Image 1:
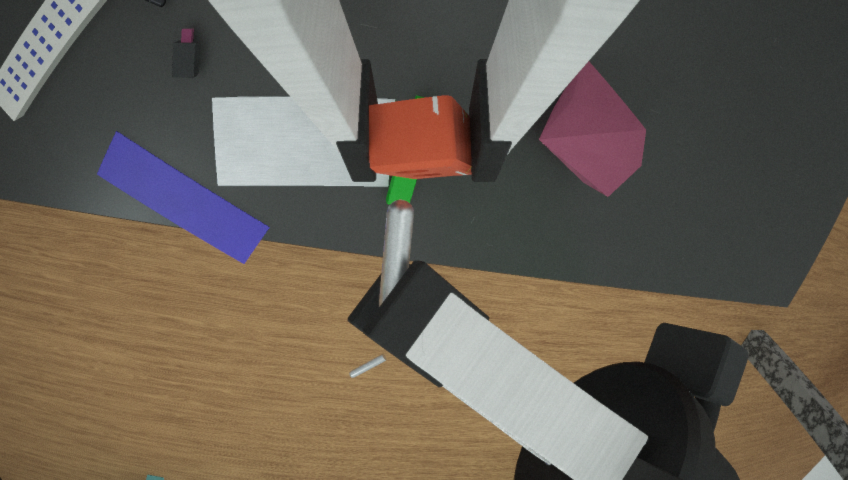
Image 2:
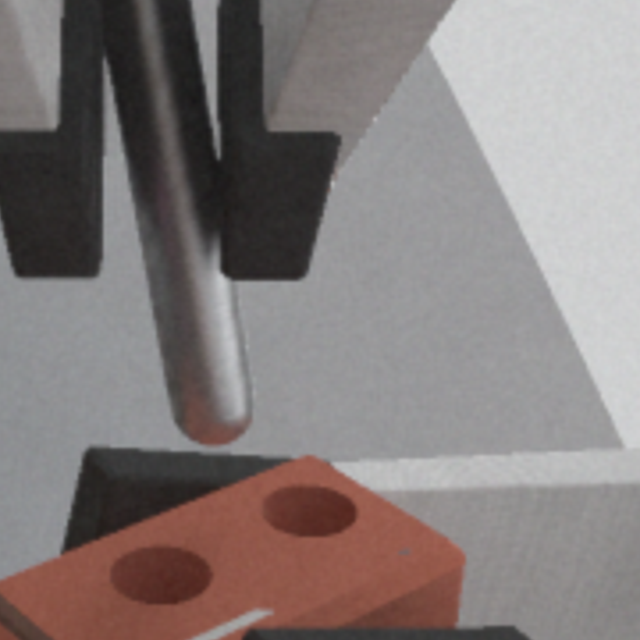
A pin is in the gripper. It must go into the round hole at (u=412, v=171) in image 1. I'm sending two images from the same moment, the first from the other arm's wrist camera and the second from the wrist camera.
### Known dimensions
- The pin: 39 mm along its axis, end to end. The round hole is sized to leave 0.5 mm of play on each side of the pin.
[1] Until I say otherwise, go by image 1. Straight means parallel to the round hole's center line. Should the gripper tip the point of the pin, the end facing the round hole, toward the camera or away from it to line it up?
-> Away from it

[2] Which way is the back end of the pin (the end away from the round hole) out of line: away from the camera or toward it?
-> Away from the camera

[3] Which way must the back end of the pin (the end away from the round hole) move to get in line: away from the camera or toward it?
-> Toward it

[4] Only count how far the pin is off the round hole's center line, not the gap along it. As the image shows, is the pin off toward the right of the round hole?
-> No

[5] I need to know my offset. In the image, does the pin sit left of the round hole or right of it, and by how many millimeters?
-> Left of it, 3 mm

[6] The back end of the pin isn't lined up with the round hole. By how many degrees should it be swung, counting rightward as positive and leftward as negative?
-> +10°

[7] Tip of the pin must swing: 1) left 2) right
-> 1

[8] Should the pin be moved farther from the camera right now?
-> No
